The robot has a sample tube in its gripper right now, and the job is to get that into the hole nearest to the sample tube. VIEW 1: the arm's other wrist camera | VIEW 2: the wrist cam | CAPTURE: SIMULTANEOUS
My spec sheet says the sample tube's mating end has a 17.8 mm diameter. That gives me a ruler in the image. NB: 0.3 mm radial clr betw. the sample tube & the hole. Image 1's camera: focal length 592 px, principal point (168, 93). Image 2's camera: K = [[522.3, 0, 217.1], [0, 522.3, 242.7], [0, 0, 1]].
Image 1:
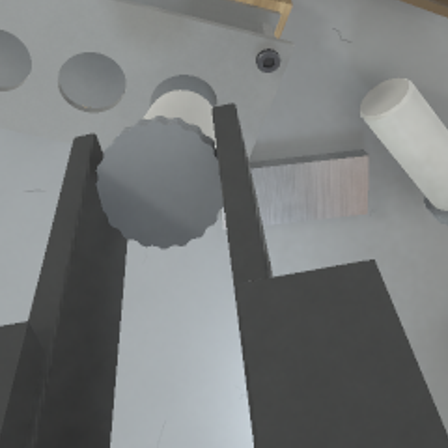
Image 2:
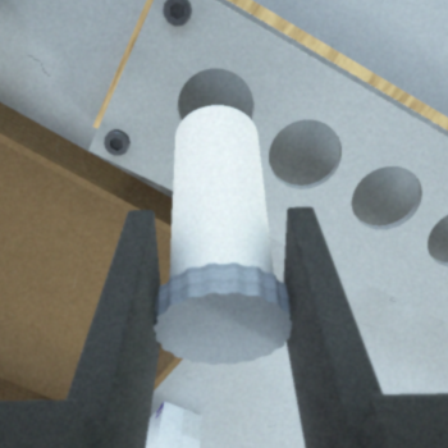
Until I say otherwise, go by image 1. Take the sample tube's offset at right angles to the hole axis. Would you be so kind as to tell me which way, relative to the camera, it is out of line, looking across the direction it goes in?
Toward the camera
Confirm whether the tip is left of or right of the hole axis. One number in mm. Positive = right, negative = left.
-1
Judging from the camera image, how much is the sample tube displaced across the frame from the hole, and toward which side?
1 mm toward the left
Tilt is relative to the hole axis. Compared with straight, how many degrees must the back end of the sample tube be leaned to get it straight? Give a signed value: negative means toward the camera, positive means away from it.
+20°
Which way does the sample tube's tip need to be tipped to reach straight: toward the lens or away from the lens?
Toward the lens, by 20°.
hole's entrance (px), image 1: (183, 104)
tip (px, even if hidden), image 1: (182, 124)
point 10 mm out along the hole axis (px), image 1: (184, 124)
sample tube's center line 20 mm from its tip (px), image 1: (175, 144)
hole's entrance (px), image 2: (215, 107)
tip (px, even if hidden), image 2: (216, 137)
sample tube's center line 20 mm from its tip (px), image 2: (218, 202)
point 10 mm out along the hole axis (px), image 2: (215, 119)
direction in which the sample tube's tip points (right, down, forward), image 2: [-0.02, -0.77, 0.64]
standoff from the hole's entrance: 14 mm
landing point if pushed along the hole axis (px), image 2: (216, 118)
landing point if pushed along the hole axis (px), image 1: (181, 96)
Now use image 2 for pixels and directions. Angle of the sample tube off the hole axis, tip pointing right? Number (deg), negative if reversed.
-1
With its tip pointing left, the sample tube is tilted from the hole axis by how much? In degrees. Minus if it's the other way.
1
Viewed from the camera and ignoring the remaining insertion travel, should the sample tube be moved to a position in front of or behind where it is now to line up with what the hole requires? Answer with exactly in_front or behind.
in_front
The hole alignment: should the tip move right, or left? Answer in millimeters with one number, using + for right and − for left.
0
